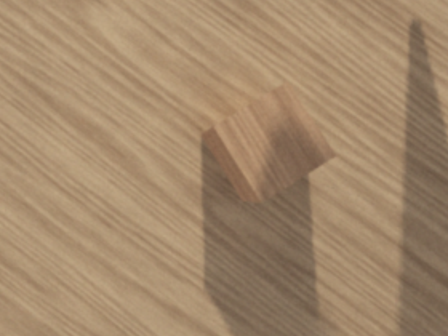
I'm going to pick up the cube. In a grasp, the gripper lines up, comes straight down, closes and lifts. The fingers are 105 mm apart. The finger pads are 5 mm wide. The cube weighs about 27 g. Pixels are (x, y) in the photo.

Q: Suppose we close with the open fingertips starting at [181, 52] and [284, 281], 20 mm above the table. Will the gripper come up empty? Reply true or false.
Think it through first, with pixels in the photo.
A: Way in: clear.
The fingers overlap it by 16 mm from their tips.
Width at the pads: 35 mm
Once gripped, the pads press on it about 5° from head-on.
Weight: about 27 g
Center of mass: [263, 144], 17 mm horizontally from the middle of where it's gripped
The pads can hold that.
Answer: false
